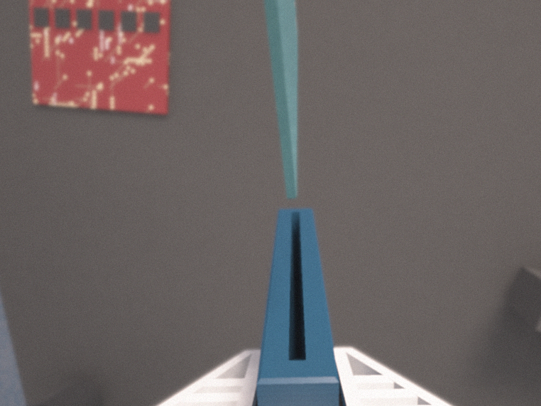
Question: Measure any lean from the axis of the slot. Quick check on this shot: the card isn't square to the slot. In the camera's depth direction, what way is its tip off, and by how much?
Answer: Away from the camera, 20°

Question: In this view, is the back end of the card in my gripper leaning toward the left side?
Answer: Yes

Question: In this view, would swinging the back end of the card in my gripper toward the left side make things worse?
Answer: Yes

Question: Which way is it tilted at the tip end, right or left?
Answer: right

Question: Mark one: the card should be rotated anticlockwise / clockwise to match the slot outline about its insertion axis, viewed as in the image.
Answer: anticlockwise

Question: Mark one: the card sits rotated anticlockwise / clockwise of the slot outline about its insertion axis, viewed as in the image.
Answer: clockwise
